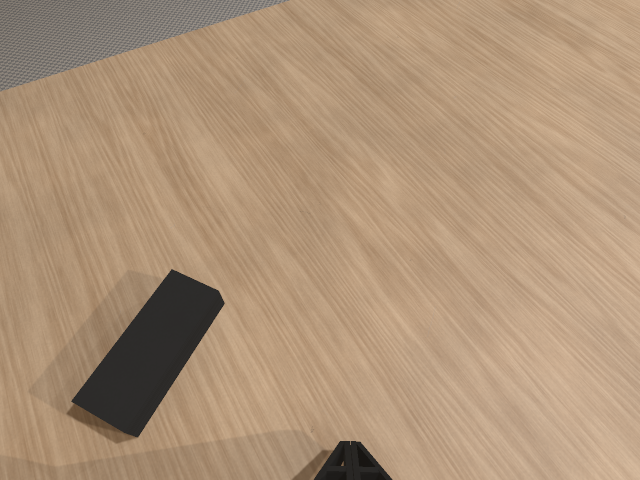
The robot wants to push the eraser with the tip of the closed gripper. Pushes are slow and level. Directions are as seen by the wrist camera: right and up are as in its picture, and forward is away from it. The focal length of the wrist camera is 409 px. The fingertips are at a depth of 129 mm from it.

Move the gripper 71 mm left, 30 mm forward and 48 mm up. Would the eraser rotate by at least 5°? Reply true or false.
true
